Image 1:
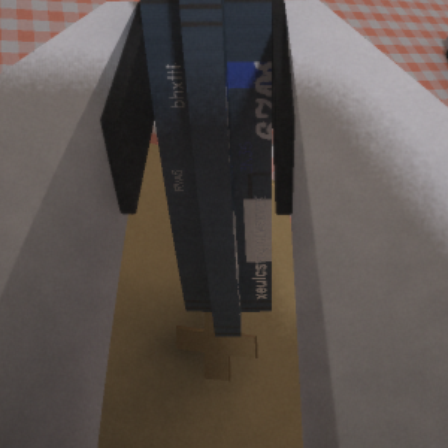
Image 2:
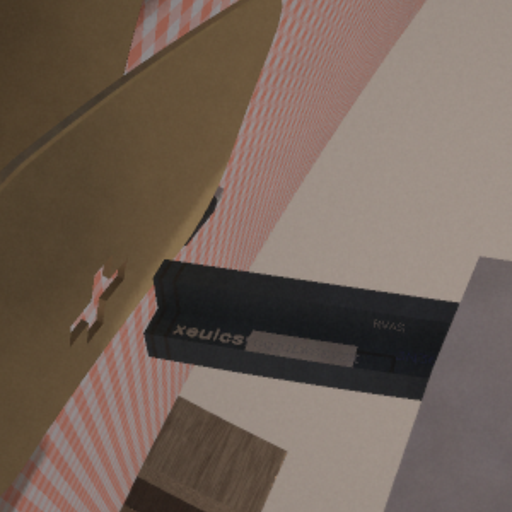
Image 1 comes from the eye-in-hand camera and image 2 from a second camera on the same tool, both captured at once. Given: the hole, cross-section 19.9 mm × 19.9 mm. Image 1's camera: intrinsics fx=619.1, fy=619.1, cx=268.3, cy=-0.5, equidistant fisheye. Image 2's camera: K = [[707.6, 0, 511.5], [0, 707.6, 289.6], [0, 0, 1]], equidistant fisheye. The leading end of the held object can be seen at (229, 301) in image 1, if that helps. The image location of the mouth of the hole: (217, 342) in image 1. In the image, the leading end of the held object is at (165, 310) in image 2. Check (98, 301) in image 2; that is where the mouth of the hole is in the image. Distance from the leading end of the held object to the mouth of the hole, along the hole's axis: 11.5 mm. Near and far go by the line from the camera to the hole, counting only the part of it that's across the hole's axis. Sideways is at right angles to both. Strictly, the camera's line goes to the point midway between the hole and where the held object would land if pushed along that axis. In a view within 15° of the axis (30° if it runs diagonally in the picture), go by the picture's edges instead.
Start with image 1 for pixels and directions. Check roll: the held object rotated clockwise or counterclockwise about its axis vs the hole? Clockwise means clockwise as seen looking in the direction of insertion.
clockwise
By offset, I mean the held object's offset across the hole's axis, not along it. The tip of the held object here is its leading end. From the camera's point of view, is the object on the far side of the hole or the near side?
The far side
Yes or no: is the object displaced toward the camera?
No
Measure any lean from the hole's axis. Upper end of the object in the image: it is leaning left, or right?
left
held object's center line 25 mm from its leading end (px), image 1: (223, 232)
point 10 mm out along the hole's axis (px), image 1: (229, 325)
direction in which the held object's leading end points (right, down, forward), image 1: [0.00, 0.88, 0.47]
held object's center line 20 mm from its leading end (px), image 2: (266, 326)
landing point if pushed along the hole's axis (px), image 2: (114, 281)
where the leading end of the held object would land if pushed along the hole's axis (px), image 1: (215, 322)
